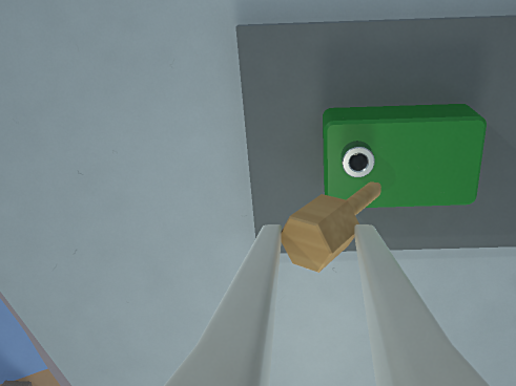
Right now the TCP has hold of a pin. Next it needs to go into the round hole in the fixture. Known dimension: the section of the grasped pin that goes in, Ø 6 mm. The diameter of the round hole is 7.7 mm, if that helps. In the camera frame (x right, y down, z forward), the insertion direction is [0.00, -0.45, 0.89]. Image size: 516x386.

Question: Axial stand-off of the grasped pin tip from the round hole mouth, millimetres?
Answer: 25 mm
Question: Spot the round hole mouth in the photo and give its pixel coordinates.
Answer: [358, 162]
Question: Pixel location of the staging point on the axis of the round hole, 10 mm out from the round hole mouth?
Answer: [360, 171]
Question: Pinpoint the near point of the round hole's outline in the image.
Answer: [355, 154]
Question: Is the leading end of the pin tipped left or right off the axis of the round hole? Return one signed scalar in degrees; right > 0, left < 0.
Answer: 32.3
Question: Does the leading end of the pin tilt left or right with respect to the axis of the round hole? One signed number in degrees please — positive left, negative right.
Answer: -32.3
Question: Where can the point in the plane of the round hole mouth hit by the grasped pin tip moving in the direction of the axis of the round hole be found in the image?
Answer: [369, 162]
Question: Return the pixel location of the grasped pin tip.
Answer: [377, 186]
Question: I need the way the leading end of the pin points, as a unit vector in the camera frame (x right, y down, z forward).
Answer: [0.55, -0.40, 0.73]
